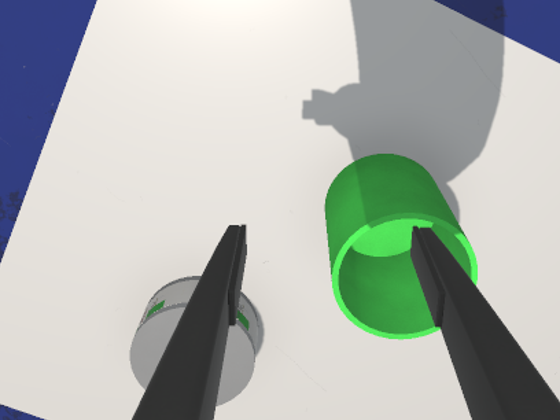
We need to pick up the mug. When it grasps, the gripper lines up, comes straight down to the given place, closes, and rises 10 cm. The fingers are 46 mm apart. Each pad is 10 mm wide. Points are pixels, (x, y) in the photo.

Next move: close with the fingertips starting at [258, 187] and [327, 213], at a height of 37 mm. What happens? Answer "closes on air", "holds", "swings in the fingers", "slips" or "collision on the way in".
collision on the way in
